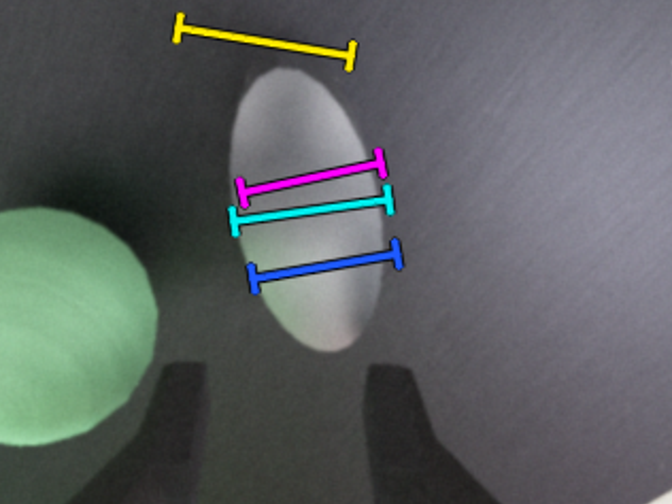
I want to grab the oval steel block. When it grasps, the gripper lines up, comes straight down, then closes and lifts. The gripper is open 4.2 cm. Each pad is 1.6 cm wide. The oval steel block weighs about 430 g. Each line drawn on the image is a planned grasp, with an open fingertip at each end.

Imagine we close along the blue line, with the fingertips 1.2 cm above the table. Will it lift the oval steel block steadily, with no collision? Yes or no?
Yes
